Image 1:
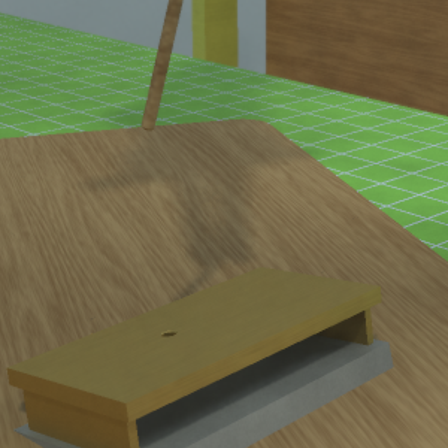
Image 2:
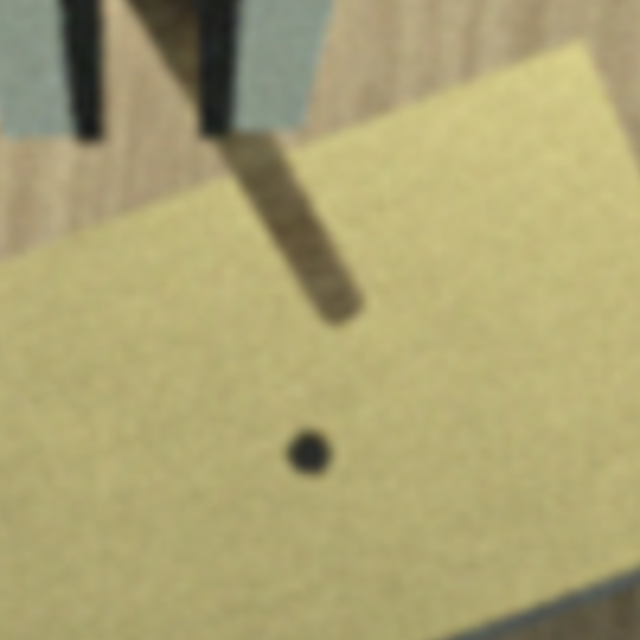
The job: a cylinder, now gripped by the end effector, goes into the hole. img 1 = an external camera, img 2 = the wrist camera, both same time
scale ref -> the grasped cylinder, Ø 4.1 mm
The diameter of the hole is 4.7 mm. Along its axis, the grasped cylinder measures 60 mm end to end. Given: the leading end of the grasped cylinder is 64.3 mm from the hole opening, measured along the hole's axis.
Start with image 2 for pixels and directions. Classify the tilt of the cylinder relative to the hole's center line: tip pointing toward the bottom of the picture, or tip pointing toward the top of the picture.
down

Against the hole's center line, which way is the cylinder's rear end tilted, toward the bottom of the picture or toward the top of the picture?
up

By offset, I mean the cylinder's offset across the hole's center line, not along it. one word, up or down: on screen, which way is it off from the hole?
up

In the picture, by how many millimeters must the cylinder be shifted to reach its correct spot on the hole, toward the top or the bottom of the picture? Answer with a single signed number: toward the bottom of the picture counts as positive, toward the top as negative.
+1.4 mm

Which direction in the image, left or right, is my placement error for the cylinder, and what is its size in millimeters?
Left, 1.2 mm

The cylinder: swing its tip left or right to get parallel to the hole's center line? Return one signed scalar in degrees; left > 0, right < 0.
16

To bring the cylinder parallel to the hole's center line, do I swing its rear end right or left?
right
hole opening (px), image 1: (168, 333)
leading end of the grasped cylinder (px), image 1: (147, 129)
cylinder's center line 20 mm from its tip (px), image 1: (161, 64)
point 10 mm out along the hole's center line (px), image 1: (164, 302)
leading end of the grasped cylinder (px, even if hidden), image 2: (340, 305)
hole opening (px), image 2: (310, 452)
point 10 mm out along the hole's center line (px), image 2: (316, 436)
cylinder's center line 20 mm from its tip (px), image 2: (280, 201)
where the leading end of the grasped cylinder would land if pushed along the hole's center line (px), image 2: (299, 440)
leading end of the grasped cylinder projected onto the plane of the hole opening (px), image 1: (173, 333)

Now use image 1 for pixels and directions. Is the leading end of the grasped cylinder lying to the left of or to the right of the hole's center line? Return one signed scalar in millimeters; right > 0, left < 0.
1.5

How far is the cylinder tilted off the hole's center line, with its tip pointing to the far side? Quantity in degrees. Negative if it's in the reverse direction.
5

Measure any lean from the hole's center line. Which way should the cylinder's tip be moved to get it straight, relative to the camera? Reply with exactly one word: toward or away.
toward
